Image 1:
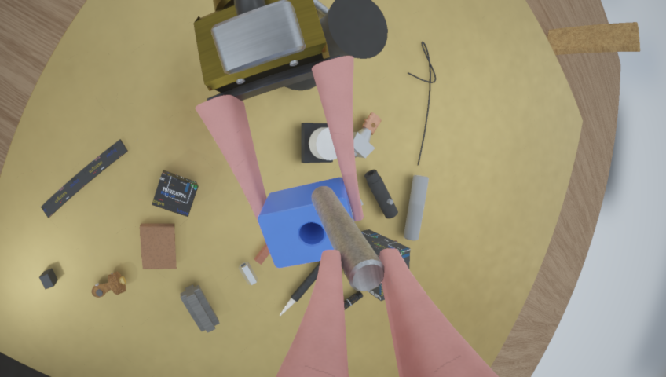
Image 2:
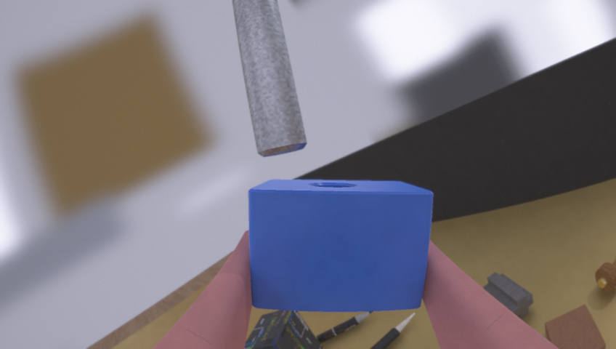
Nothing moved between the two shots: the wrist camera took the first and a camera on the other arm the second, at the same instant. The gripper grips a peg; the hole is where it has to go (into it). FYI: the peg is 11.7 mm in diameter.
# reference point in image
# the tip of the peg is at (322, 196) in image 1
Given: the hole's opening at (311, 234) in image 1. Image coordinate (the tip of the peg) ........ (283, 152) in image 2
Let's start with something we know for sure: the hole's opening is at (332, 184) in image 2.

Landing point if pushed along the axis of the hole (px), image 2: (282, 193)
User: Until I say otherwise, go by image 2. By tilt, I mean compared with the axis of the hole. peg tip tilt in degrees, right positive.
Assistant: 12
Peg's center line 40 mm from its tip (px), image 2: (255, 4)
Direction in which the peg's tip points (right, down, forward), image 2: [0.20, 0.98, 0.02]
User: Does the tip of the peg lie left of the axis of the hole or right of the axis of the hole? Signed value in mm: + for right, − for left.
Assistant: -13.3
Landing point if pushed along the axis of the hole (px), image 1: (322, 189)
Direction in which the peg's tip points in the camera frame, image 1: [-0.22, -0.32, 0.92]
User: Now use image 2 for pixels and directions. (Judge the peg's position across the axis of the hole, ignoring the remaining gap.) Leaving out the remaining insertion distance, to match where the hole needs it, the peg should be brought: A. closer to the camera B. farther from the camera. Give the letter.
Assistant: B
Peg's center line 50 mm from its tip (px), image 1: (350, 245)
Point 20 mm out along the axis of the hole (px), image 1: (309, 253)
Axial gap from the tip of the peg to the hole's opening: 9.6 mm
